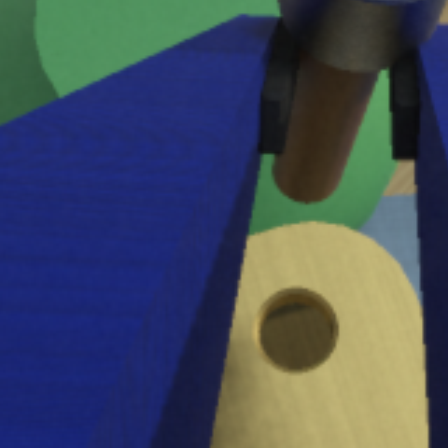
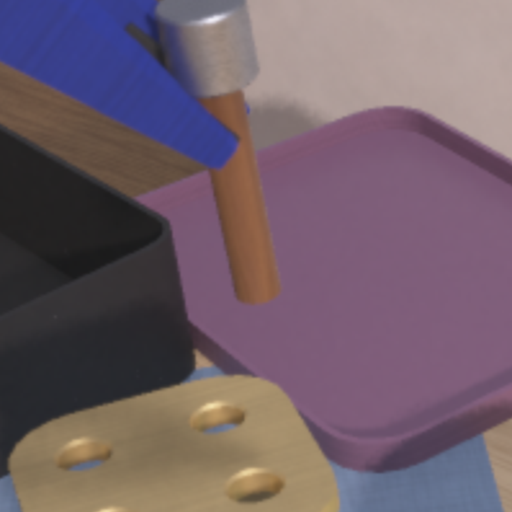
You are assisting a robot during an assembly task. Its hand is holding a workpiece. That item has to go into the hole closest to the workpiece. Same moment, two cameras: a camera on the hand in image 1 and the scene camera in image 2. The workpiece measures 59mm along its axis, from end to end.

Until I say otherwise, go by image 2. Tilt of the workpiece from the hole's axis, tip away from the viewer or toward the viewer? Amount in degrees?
5° away

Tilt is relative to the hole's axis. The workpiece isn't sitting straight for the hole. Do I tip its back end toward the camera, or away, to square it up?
Away

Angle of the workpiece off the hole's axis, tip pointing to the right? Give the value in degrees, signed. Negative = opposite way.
1

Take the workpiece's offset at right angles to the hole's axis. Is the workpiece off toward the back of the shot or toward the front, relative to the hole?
Toward the front

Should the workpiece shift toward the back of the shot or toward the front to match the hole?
Toward the back

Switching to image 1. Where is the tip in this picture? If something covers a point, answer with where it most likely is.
(306, 169)

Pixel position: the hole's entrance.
(295, 329)

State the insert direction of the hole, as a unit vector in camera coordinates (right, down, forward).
[-0.07, 0.55, 0.83]

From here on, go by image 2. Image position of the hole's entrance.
(254, 485)

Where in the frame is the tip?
(258, 291)

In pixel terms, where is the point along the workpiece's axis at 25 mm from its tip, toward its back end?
(234, 175)

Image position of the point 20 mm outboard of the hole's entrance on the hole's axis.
(239, 401)

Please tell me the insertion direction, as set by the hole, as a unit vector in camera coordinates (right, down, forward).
[0.10, 0.84, 0.54]

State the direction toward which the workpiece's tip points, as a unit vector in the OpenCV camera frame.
[0.11, 0.79, 0.61]

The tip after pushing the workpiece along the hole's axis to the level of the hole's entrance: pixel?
(291, 482)

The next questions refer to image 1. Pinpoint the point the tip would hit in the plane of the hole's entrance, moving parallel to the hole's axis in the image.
(298, 279)

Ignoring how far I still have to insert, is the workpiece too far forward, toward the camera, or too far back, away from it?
It's too far back.

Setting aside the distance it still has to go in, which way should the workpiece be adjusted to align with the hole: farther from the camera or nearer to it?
Nearer
